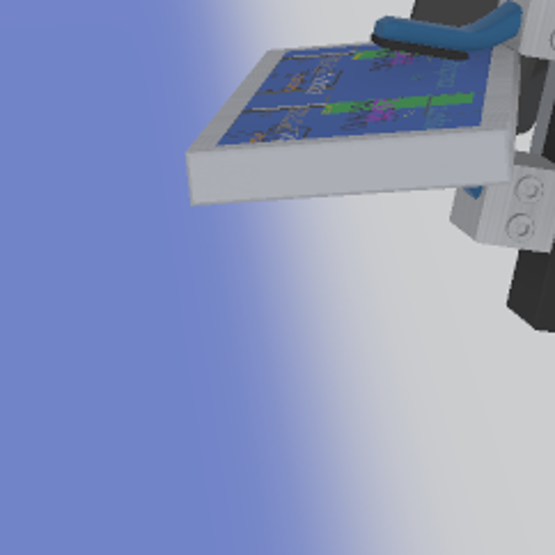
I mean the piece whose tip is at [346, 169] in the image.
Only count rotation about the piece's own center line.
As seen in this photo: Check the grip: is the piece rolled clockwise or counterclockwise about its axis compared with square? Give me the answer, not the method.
Counterclockwise

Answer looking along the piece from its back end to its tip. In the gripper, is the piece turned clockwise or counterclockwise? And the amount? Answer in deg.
Clockwise, 17.2°

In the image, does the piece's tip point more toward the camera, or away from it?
Toward
